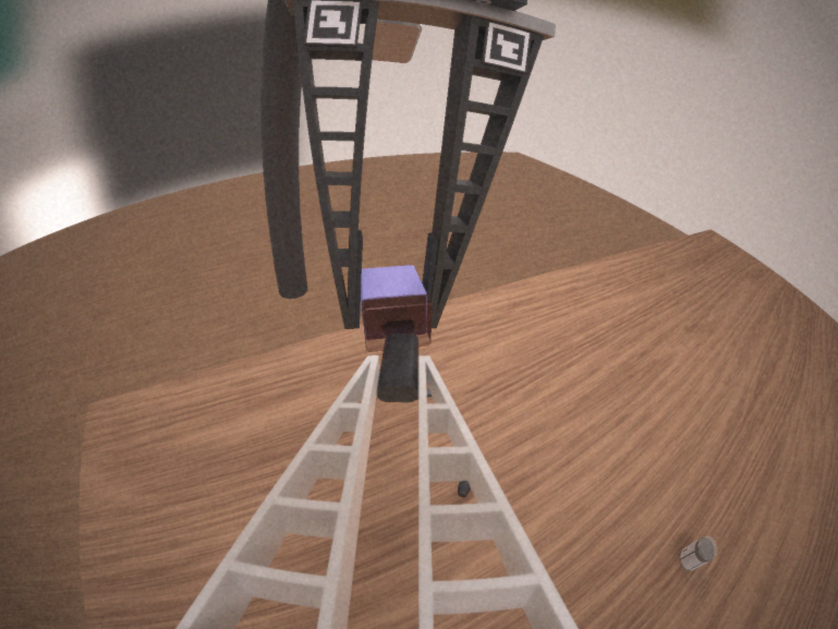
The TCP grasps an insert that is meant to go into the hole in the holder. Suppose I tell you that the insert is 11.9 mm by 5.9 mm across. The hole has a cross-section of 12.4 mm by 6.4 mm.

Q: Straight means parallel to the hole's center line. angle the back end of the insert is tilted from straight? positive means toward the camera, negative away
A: +8°

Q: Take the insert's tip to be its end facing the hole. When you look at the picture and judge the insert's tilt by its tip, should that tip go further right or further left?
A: The tip should go further left.

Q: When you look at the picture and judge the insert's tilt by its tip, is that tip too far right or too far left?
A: The tip is too far right.

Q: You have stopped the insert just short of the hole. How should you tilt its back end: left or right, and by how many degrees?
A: Right, 10°
